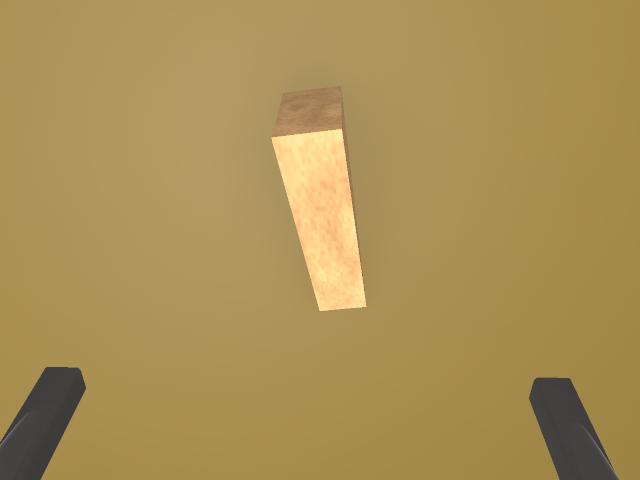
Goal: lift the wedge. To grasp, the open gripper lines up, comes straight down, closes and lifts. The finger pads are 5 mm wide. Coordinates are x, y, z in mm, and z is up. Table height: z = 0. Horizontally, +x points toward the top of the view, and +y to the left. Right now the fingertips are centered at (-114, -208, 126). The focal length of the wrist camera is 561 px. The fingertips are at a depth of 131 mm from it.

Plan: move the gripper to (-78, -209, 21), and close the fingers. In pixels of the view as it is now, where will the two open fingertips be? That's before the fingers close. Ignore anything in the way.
(177, 91) and (468, 94)

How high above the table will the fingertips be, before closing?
21 mm

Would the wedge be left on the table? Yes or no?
Yes
